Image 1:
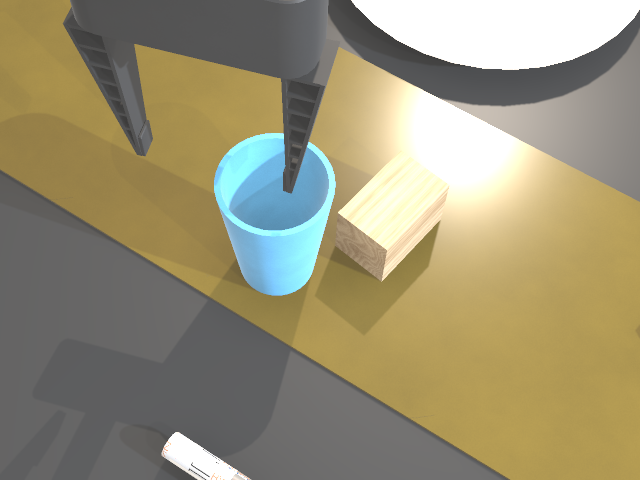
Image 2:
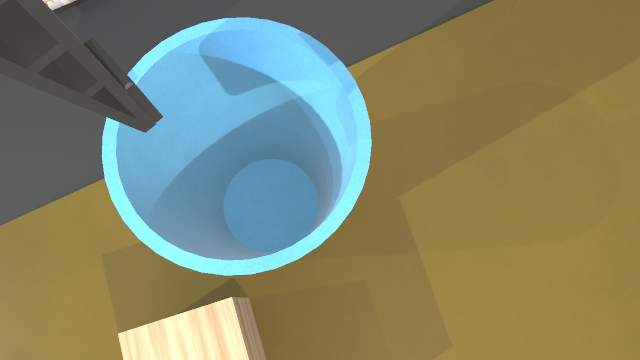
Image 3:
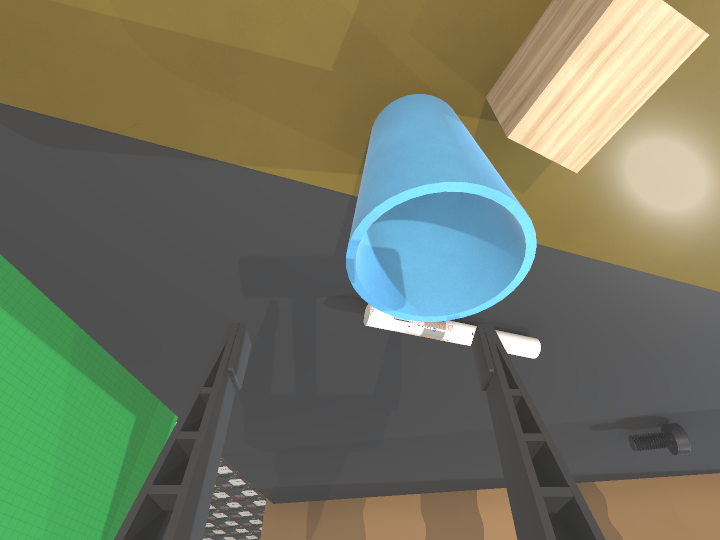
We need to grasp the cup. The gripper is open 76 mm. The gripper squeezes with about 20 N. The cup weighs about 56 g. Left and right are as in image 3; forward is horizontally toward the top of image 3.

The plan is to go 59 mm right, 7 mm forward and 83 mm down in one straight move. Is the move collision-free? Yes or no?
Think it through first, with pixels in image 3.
Path of the gripper's tip: [360, 334] to [486, 183]
Height above the table: 118 mm to 35 mm
After 30 mm, a finger hits the cup at [505, 290].
Answer: No
